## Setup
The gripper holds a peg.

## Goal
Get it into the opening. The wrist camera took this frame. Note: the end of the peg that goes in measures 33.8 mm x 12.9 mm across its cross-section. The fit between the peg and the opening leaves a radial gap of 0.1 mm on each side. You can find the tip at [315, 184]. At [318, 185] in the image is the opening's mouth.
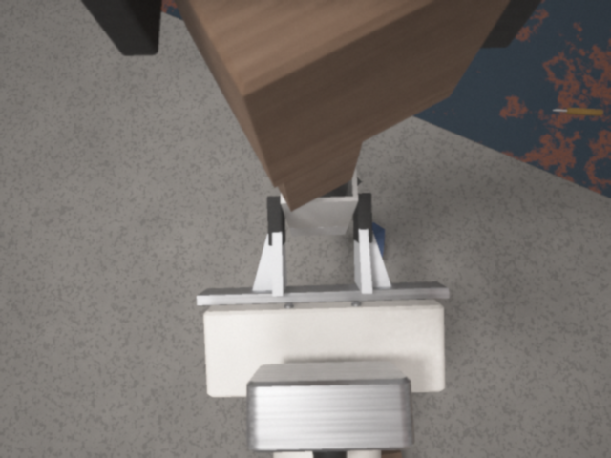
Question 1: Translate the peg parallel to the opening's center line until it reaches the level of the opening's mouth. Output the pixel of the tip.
[315, 188]

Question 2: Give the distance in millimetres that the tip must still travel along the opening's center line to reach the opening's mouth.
7 mm

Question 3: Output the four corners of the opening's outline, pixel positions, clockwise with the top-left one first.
[284, 174], [351, 171], [353, 196], [285, 198]

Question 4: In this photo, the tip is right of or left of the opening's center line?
Left

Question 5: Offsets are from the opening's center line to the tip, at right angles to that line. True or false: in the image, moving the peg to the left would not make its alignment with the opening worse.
False

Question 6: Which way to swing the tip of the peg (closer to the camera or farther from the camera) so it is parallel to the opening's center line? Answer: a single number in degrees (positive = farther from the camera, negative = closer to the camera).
0

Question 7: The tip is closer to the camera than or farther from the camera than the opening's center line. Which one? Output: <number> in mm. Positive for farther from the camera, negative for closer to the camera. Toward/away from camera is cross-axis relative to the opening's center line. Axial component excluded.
-2

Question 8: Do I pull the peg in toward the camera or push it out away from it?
Push it out away from the camera, 2 mm.

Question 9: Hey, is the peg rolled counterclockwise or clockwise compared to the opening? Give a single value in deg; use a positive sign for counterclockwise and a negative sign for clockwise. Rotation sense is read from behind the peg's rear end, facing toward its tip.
27

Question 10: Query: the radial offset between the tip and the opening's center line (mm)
2 mm
